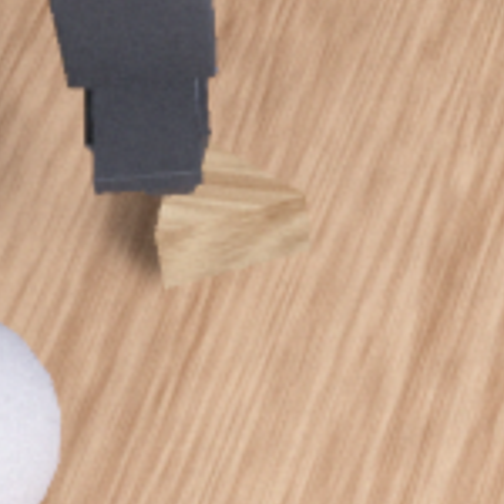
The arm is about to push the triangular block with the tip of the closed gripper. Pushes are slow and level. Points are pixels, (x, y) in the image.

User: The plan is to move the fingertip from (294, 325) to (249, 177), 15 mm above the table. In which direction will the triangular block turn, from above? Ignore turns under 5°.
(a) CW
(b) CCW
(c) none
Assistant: b
